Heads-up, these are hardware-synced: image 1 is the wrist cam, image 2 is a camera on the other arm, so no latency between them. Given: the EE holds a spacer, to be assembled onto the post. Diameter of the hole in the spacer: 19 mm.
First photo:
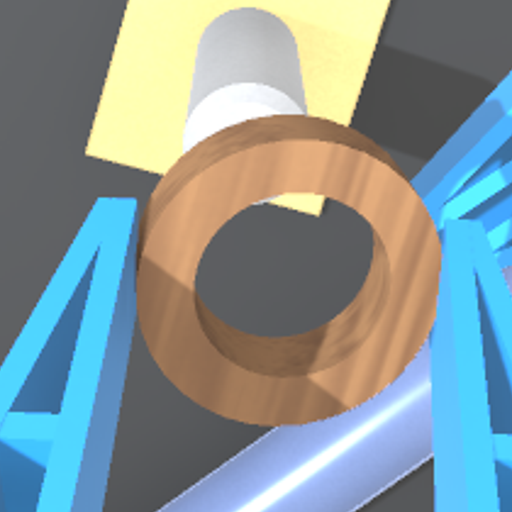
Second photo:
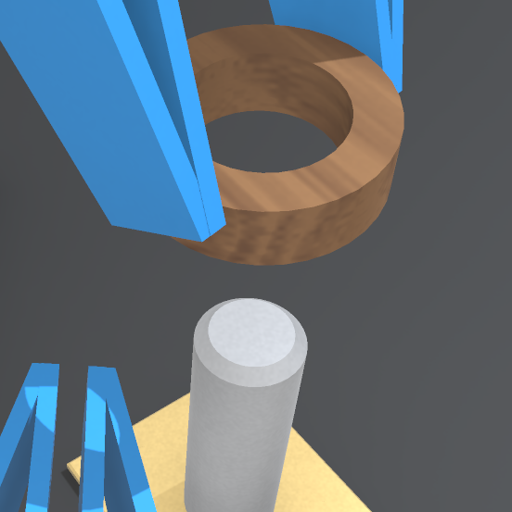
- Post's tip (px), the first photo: [247, 149]
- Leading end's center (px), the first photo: [282, 252]
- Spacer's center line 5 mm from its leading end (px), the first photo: [288, 271]
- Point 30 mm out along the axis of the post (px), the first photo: [247, 240]
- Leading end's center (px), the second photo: [260, 166]
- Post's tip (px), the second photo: [251, 331]
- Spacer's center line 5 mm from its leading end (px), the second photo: [262, 134]
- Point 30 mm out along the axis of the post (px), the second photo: [272, 173]
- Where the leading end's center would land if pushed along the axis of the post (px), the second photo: [238, 347]
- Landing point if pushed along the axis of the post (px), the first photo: [275, 148]
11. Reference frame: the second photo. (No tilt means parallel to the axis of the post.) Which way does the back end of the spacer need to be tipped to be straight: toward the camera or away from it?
The back end needs to be tipped away from the camera.
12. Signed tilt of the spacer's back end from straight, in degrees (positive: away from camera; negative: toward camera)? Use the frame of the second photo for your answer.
-5°
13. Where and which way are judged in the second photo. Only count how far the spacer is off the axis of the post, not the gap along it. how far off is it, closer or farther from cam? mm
closer, 3.2 mm
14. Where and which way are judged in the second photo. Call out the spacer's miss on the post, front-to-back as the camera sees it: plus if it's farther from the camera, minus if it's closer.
-3.2 mm
